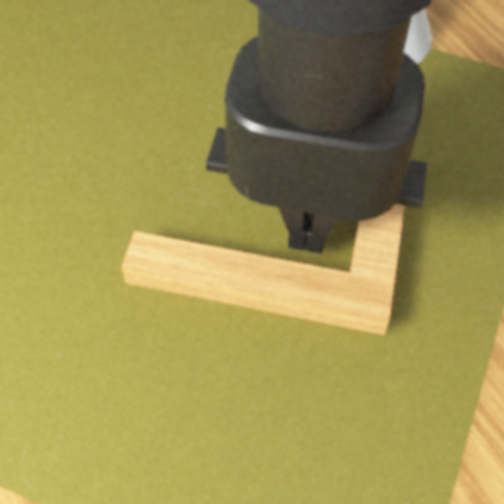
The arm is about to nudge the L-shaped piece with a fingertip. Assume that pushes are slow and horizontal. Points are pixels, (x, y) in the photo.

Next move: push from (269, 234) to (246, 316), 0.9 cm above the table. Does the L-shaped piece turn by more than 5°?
Yes

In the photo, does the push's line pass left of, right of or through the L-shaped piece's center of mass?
Left of it

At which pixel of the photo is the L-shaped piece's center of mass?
(304, 257)
